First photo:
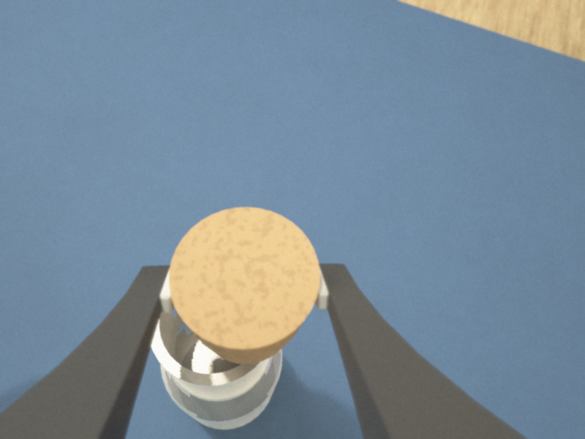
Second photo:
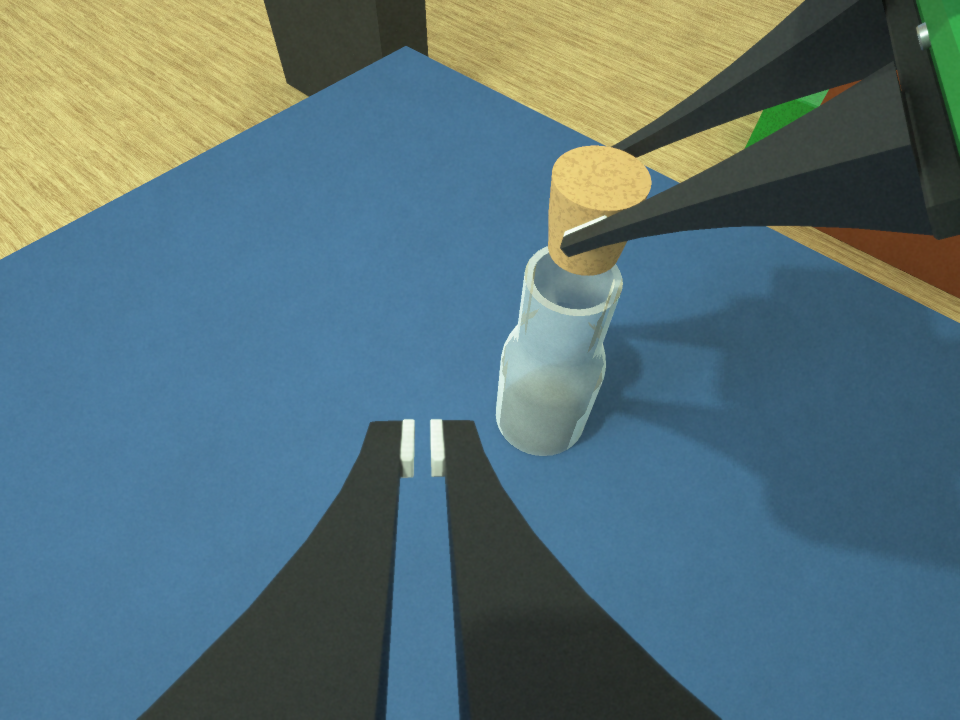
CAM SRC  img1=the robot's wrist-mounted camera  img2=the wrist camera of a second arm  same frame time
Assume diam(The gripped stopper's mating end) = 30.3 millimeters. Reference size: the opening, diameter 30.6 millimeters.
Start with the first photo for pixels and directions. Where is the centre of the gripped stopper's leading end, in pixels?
[247, 314]

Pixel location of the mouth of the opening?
[213, 318]

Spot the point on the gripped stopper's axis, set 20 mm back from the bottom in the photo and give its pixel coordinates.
[246, 291]

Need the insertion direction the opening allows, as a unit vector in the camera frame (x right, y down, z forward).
[-0.09, 0.46, 0.88]

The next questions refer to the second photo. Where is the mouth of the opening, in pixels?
[573, 277]

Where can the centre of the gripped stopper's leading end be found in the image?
[583, 249]

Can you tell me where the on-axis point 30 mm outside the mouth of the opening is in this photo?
[588, 215]

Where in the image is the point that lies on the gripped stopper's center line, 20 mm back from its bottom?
[593, 207]

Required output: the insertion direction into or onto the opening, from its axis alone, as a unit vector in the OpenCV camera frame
[-0.02, 0.55, 0.84]

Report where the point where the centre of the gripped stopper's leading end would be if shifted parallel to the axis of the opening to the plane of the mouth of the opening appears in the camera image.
[580, 260]

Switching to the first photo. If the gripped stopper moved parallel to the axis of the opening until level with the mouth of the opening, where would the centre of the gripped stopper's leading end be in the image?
[247, 320]

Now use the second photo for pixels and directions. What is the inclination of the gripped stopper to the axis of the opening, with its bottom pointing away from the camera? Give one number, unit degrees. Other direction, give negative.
1

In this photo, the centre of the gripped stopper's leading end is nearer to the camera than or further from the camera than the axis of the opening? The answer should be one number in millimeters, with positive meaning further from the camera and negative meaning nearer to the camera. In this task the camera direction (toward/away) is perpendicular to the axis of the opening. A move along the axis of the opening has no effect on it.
10

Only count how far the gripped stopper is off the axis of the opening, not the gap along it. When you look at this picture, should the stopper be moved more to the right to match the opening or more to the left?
left

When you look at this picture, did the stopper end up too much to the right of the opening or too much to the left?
right
